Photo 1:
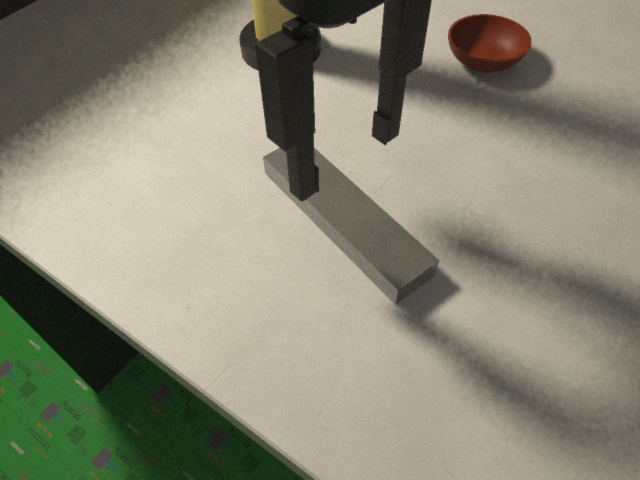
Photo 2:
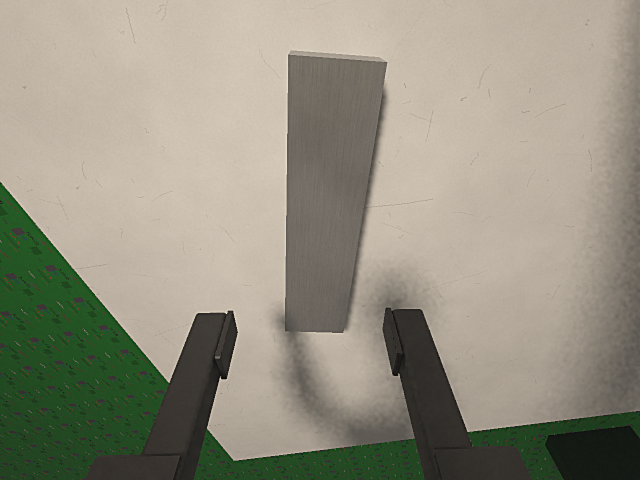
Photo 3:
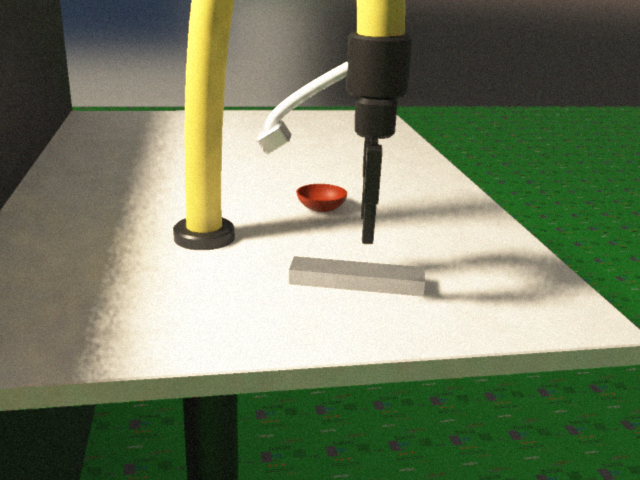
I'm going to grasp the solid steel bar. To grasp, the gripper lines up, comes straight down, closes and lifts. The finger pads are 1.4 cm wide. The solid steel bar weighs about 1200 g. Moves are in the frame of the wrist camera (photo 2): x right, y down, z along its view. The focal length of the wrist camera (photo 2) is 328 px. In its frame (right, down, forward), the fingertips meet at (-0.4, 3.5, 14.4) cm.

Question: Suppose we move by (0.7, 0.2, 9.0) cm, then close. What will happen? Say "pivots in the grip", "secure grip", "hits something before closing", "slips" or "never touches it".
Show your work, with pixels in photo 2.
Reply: Open fingertips: (278, 293) and (369, 291)
Their height above the table: 0.8 cm
Way in: clear.
The fingers overlap it by 1.3 cm from their tips.
Width at the pads: 4.2 cm
Once gripped, the pads press on it head-on.
Weight: about 1200 g
Center of mass: (322, 221), 6.1 cm horizontally from the middle of where it's gripped
That's more twist than the pads can resist.
Answer: pivots in the grip

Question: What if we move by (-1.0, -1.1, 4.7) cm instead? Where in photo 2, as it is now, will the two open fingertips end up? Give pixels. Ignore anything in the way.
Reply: (239, 282) and (350, 280)

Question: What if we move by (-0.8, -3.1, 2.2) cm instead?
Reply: (230, 248) and (359, 246)

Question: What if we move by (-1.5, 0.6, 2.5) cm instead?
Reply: (219, 320) and (345, 317)

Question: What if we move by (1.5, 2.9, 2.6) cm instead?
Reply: (278, 364) and (403, 362)
